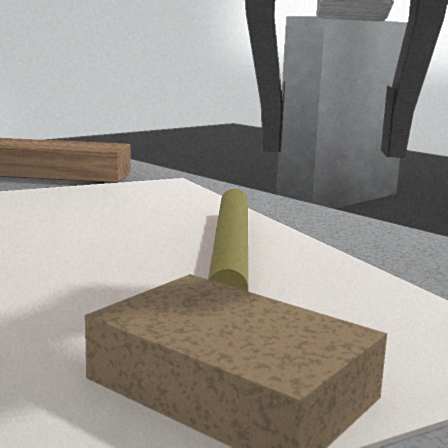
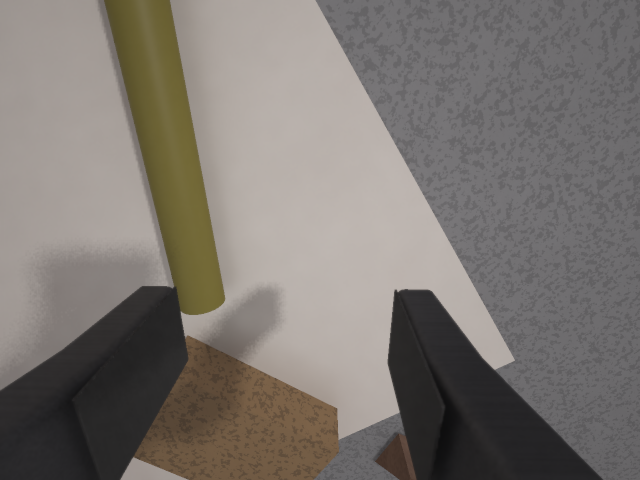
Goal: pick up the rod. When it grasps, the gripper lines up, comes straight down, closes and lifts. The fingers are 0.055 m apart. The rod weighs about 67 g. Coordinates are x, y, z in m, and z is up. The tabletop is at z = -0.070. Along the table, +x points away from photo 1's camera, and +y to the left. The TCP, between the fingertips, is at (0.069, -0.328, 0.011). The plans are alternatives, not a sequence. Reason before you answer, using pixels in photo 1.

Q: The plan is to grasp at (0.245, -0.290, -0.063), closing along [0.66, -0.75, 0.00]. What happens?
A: Open fingertips: (221, 208) and (270, 199)
Their height above the table: 0.007 m
Way in: a finger hits the rod at (231, 193).
Answer: A finger hits the rod on the way in.

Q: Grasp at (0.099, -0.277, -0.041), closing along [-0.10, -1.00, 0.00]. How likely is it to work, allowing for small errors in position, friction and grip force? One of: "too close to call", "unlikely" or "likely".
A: Open fingertips: (190, 222) and (280, 227)
Their height above the table: 0.029 m
Way in: clear.
Between the pads: nothing. They close 0.007 m short of it.
Answer: unlikely

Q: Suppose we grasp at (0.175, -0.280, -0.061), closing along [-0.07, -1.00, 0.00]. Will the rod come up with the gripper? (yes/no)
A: Open fingertips: (198, 221) and (273, 225)
Their height above the table: 0.009 m
Way in: clear.
The fingers overlap it by 0.013 m from their tips.
Width at the pads: 0.021 m
Once gripped, the pads press on it head-on.
Weight: about 67 g
Center of mass: (231, 236), 0.040 m horizontally from the middle of where it's gripped
The pads can hold that.
Answer: yes
